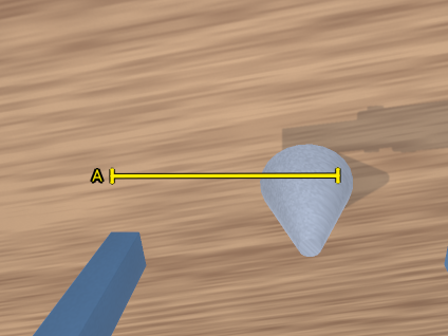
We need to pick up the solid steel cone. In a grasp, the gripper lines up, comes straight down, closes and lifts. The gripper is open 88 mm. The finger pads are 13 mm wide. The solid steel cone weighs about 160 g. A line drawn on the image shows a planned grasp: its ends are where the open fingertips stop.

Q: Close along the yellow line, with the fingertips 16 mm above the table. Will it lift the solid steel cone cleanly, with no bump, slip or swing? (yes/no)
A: no
